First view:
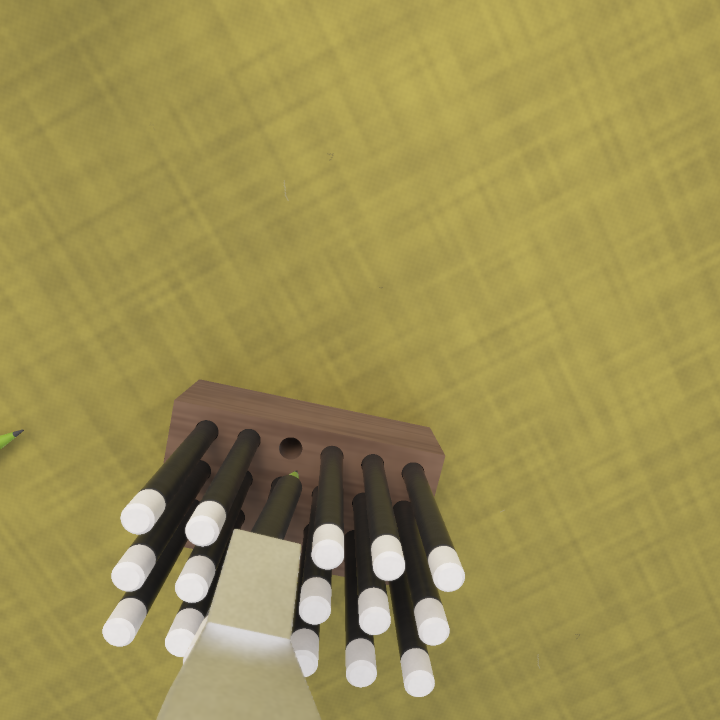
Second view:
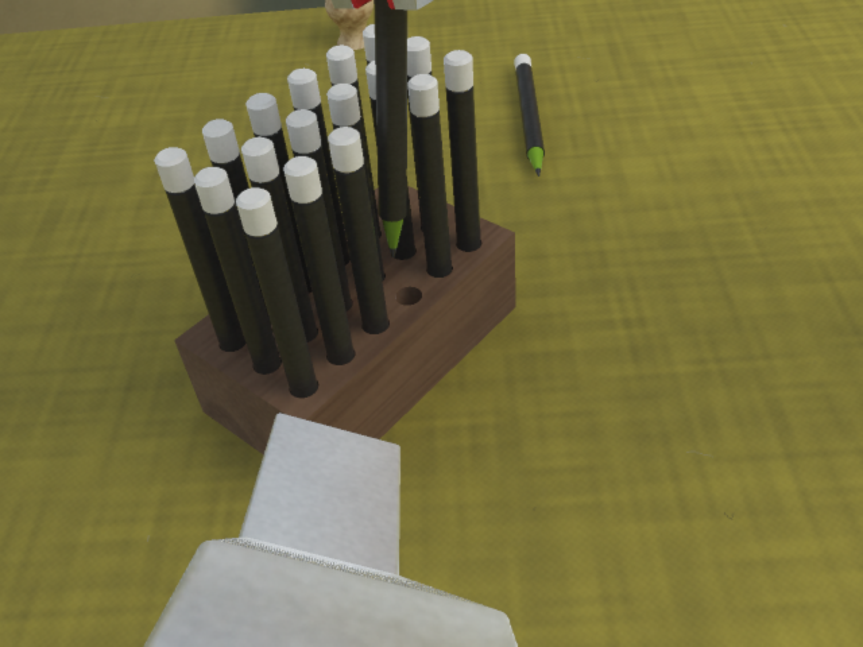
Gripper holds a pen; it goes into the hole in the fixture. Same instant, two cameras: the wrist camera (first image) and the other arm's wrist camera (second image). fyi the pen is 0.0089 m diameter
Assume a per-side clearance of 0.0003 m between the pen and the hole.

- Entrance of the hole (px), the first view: (290, 448)
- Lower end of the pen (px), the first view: (296, 471)
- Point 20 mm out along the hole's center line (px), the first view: (285, 466)
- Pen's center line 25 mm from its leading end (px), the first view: (285, 495)
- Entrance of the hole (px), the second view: (408, 295)
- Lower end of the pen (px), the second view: (392, 256)
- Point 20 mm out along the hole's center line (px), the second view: (402, 252)
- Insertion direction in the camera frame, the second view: [0.08, 0.71, 0.70]
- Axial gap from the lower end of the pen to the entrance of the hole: 21 mm
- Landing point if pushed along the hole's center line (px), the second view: (399, 302)
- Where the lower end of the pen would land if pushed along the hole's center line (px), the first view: (300, 452)
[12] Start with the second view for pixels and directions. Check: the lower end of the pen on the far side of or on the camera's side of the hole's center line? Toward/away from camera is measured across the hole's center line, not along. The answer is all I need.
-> Camera's side
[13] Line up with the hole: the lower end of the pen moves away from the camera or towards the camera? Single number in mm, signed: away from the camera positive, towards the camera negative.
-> 2
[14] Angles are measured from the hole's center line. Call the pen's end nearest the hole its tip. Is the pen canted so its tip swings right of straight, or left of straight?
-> Left
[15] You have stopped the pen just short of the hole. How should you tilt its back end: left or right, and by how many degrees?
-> Left, 6°
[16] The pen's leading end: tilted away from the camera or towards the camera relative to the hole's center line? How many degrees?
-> 0°
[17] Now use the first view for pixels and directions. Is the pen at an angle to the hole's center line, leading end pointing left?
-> No
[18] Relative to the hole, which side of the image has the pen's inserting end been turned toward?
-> Right
